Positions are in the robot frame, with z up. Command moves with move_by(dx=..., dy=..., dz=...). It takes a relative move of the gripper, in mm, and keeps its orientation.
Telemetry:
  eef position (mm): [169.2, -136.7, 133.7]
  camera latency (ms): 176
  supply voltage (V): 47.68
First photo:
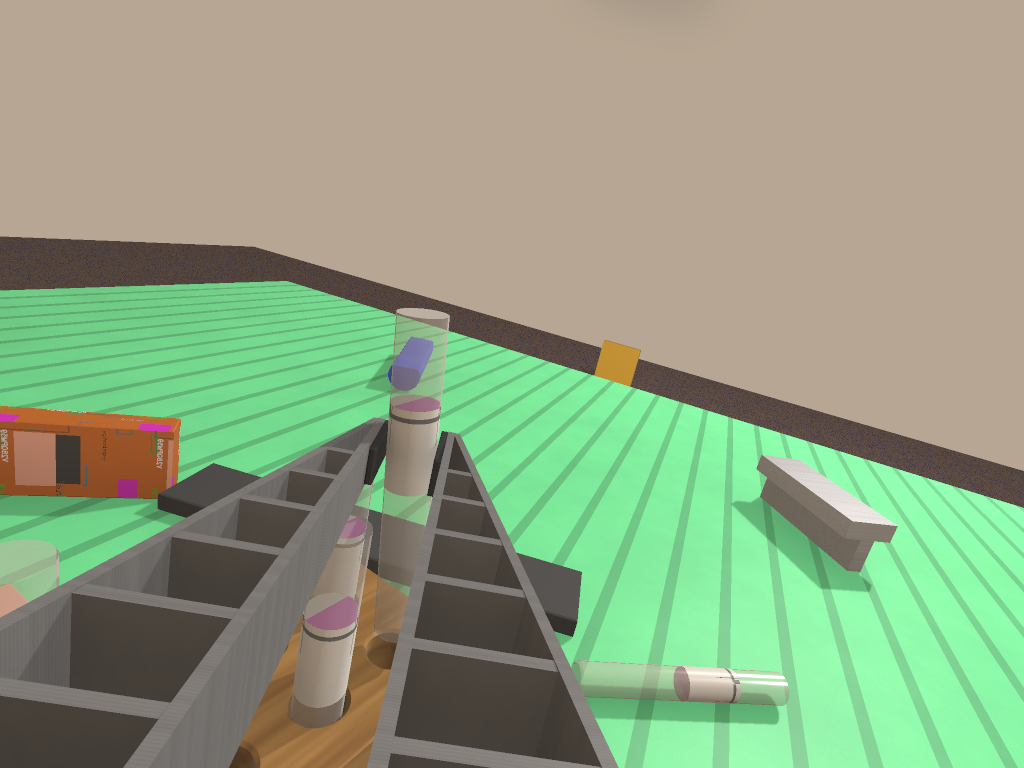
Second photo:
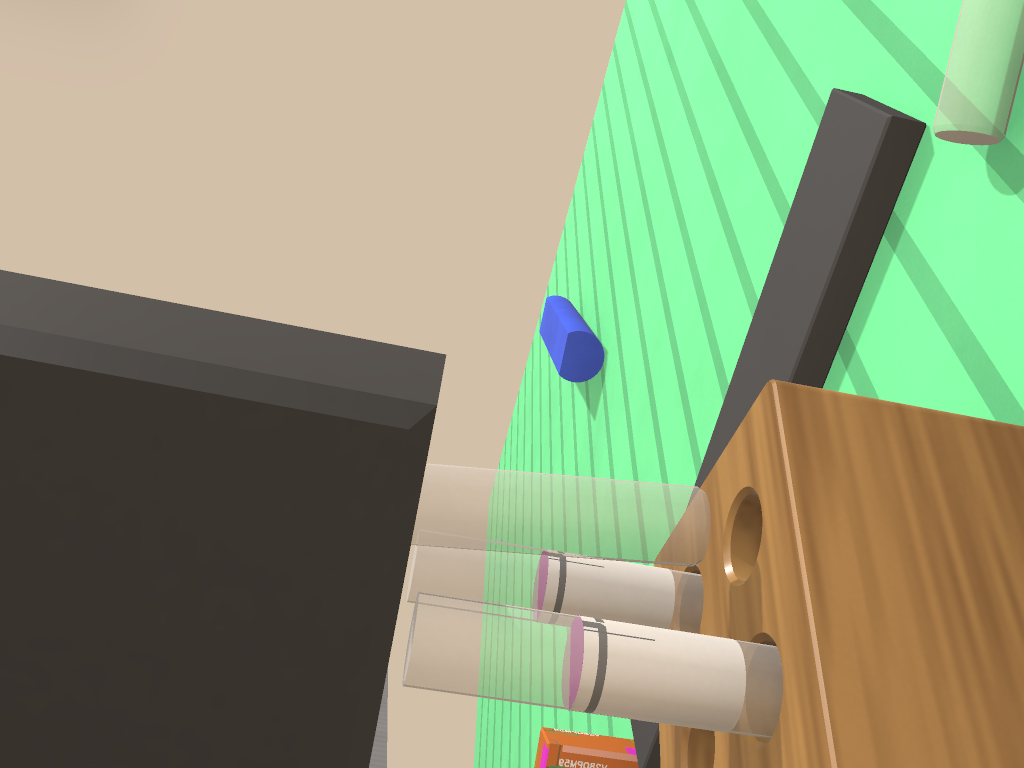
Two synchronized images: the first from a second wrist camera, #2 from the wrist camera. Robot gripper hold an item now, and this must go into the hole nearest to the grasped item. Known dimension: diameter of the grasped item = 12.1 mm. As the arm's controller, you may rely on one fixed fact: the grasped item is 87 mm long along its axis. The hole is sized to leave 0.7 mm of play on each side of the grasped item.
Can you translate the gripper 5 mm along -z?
move_by(dx=0.0, dy=0.0, dz=-5.0)
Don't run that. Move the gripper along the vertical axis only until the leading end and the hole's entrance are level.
move_by(dx=0.0, dy=0.0, dz=-6.9)
